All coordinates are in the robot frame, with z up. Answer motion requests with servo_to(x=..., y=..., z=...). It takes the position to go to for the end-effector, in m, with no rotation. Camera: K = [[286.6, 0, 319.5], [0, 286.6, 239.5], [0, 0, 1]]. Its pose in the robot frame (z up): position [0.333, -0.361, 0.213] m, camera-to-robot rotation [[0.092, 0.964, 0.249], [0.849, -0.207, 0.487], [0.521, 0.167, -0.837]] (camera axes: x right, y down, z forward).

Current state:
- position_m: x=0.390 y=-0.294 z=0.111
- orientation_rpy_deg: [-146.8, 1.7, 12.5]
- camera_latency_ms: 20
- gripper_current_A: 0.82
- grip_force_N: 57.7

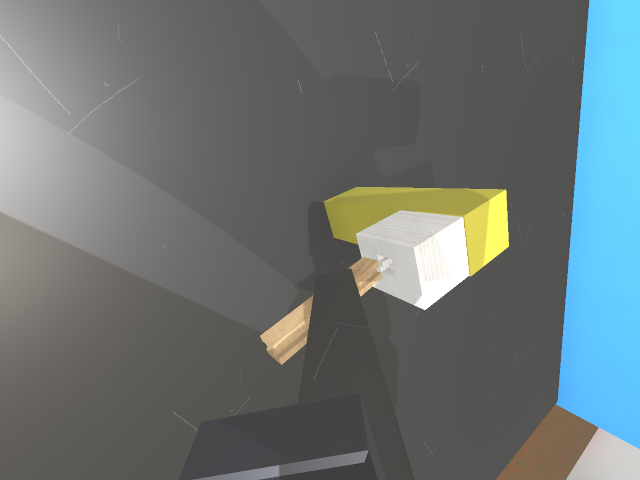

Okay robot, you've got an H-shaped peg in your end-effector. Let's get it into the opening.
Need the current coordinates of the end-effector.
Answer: x=0.390 y=-0.294 z=0.111
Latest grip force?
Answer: 57.7 N
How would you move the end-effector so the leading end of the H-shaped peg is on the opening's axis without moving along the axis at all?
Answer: servo_to(x=0.394, y=-0.293, z=0.110)
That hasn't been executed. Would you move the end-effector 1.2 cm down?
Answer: servo_to(x=0.390, y=-0.294, z=0.099)
